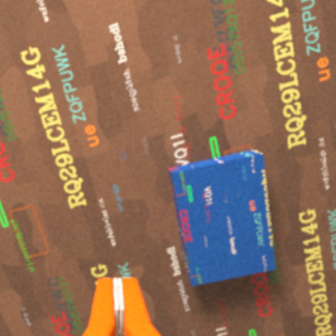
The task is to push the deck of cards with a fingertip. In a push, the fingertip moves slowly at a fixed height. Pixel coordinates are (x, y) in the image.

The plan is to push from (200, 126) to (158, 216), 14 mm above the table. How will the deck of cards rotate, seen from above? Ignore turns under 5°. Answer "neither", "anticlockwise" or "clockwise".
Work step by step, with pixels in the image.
In the image, it goes mostly down.
The center of mass is at (222, 219).
The push's line passes left of the center of mass.
Pushing down, left of the center of mass, turns it counterclockwise.
Answer: anticlockwise
